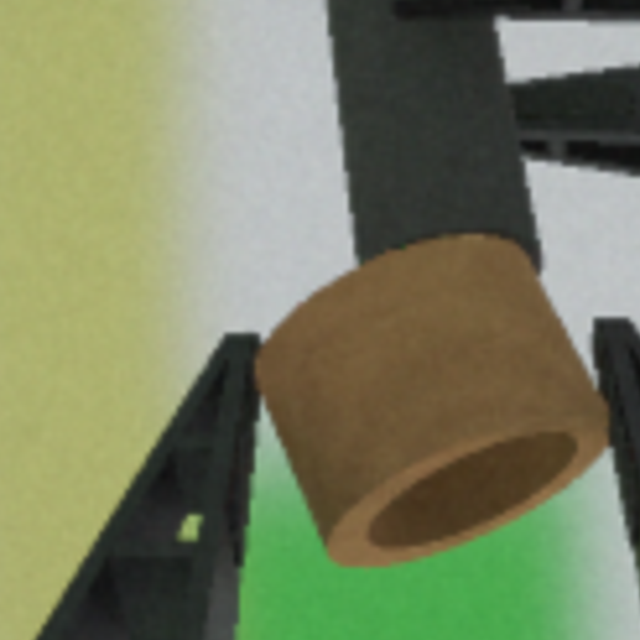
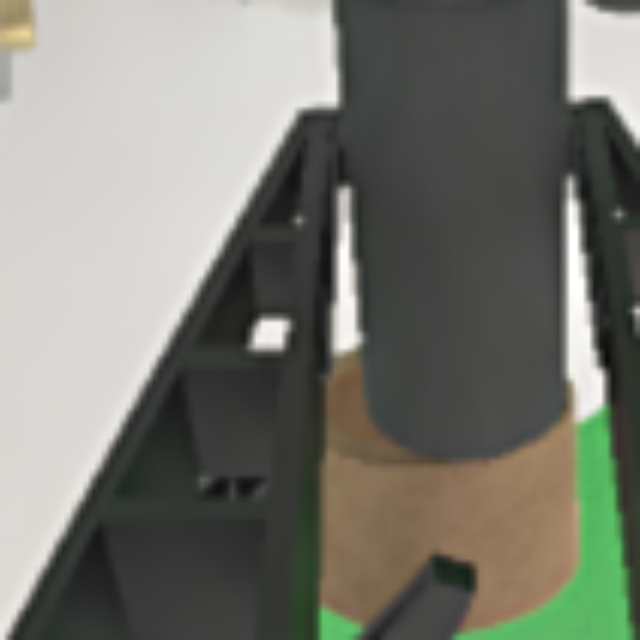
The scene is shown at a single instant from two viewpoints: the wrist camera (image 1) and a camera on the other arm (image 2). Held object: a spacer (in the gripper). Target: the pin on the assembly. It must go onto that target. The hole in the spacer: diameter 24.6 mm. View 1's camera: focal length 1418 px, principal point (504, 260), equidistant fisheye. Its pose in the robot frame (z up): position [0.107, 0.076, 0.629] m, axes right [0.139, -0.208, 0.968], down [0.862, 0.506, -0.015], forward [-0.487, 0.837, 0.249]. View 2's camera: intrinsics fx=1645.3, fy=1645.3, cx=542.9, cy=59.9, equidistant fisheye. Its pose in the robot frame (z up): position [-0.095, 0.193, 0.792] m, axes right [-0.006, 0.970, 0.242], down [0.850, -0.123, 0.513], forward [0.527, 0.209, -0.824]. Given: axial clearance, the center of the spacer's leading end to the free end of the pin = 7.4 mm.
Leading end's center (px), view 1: (393, 324)
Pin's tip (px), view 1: (451, 276)
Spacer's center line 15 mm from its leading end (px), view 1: (448, 439)
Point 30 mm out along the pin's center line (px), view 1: (491, 517)
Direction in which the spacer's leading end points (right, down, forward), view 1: [-0.42, -0.80, 0.43]
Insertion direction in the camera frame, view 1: [-0.16, -0.86, 0.48]
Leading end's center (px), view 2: (428, 395)
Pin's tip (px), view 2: (464, 390)
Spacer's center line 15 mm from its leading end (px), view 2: (435, 508)
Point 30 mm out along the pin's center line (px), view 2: (472, 574)
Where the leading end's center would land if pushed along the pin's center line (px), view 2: (425, 346)
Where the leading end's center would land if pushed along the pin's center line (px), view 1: (386, 267)
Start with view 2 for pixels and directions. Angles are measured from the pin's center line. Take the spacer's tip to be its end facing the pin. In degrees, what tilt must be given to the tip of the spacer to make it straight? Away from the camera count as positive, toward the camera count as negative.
-16°
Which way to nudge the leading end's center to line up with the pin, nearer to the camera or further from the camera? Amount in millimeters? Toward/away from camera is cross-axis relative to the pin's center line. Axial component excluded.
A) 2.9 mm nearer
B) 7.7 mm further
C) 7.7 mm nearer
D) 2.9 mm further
C
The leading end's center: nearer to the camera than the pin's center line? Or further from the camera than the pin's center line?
Further
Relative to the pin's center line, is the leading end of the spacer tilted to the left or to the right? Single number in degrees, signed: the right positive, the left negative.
0
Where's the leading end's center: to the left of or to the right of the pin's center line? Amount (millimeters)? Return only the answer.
4.1 mm left
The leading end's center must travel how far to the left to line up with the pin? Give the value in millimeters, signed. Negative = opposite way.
-4.1
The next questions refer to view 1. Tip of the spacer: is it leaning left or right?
Left.
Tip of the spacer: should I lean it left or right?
Right.
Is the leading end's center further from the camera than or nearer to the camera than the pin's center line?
Nearer
